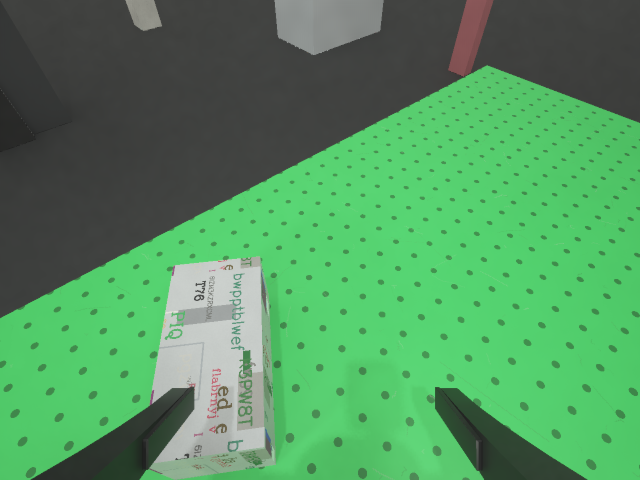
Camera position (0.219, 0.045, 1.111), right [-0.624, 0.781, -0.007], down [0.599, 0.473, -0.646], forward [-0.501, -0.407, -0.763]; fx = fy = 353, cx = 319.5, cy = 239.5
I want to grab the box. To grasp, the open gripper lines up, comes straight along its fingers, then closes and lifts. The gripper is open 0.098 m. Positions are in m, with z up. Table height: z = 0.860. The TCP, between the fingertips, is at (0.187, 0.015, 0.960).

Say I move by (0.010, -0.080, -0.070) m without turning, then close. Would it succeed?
Yes.
